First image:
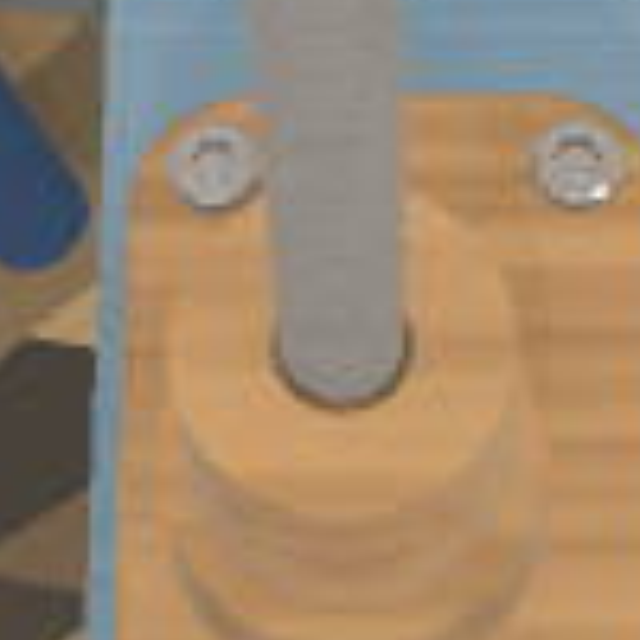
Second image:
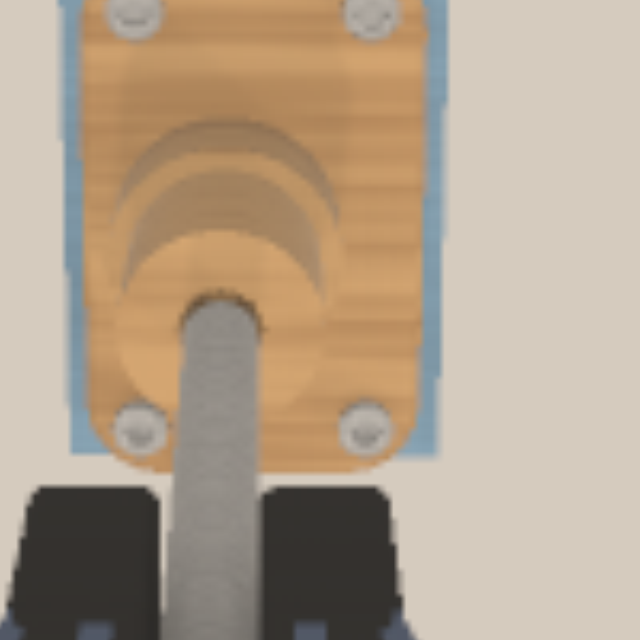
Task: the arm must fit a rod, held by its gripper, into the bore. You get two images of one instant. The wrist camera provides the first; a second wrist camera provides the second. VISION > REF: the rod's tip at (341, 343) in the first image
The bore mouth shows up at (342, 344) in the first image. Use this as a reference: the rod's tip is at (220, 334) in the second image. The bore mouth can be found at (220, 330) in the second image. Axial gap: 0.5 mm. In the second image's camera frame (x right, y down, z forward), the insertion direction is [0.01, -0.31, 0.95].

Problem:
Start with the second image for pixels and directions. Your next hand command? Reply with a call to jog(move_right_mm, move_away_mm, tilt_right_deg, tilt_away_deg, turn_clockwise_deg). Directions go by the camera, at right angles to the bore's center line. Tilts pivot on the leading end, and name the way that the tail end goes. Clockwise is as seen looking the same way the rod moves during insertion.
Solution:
jog(0.0, -0.2, 0, 0, 0)
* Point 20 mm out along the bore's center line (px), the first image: (331, 203)
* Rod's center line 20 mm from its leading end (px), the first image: (334, 203)
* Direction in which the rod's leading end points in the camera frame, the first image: [0.02, 0.48, 0.88]
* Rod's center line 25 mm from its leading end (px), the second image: (216, 443)
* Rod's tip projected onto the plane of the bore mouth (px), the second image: (220, 332)
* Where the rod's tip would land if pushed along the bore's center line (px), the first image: (342, 347)
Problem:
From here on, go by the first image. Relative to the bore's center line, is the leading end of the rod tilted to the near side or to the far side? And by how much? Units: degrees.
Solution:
0 deg
